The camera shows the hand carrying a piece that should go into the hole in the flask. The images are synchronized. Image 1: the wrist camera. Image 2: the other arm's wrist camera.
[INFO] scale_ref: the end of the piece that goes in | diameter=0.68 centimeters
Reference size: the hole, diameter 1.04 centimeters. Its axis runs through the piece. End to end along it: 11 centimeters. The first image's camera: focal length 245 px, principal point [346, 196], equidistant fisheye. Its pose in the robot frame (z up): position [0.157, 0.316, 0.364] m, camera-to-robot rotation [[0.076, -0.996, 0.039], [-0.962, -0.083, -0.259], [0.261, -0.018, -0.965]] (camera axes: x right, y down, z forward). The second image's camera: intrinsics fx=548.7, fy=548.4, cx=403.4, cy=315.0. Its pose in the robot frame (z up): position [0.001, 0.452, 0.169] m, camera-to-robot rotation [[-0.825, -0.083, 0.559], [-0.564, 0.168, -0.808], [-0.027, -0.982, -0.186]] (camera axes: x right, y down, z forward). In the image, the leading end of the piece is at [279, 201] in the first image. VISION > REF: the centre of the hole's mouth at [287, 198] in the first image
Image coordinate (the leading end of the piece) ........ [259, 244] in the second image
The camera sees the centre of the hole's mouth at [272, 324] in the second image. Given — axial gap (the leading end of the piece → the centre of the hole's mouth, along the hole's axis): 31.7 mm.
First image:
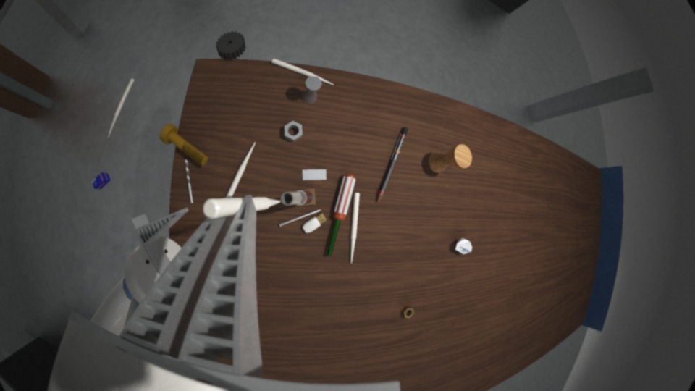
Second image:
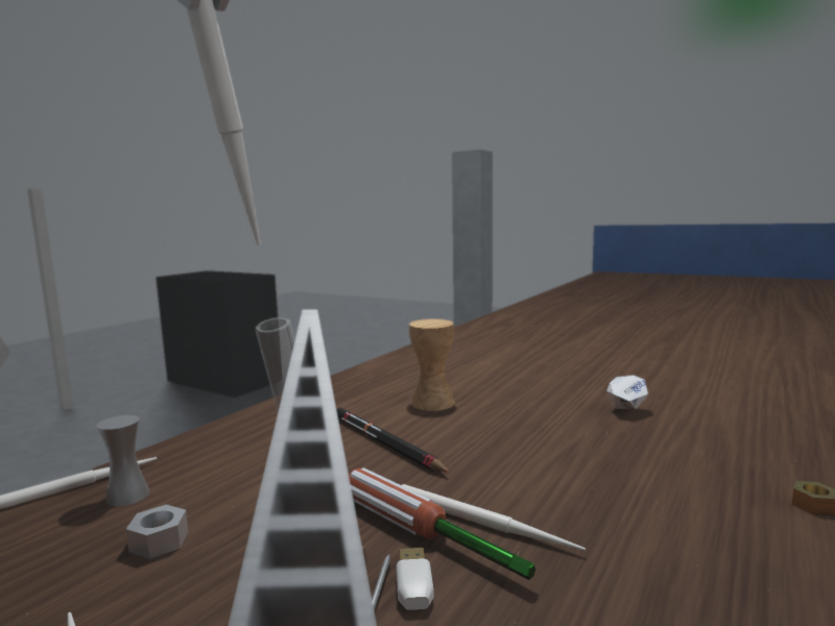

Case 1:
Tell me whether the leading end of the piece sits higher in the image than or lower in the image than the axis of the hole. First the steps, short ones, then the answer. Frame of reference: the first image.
Tip at [279, 201], hole at [287, 198]
Gap along the axis ≈ 31.7 mm
Pushed straight in, it lands at [288, 200]
Its miss has a component of 2.0 px toward the bottom of the picture
Scale that way ≈ 1.05 px/mm
Offset = 2.0 / 1.05 = 1.9 mm
=> lower
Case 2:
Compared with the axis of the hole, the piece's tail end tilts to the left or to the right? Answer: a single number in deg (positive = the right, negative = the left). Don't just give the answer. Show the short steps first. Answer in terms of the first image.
Tip at [279, 201]
50 mm back along its center line: [259, 203]
If it were straight, that would be at [259, 203]
The difference has a component of 0.0 px to the left
At about 1.47 px/mm, that's 0.0 / 1.47 = 0.0 mm
Its tail end leans asin(0.0 / 50) = 0° that way
=> 0
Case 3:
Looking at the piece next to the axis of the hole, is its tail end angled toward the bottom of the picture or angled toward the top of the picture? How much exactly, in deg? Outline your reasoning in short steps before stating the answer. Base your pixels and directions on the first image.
Tip at [279, 201]
50 mm back along its center line: [259, 203]
If it were straight, that would be at [259, 203]
The difference has a component of 0.0 px toward the top of the picture
At about 1.59 px/mm, that's 0.0 / 1.59 = 0.0 mm
Its tail end leans asin(0.0 / 50) = 0° that way
=> 0°
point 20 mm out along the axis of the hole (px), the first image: [281, 199]
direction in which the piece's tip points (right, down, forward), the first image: [-0.01, -0.01, 1.00]
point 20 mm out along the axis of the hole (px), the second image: [260, 276]
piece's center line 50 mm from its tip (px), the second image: [222, 96]
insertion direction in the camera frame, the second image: [0.13, 0.90, 0.41]
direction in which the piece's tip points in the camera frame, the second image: [0.13, 0.90, 0.41]
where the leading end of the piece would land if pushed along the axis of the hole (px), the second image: [278, 323]
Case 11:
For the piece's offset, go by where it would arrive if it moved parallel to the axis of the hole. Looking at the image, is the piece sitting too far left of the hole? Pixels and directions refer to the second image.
No
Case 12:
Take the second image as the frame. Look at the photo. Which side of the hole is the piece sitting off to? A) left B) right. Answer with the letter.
B
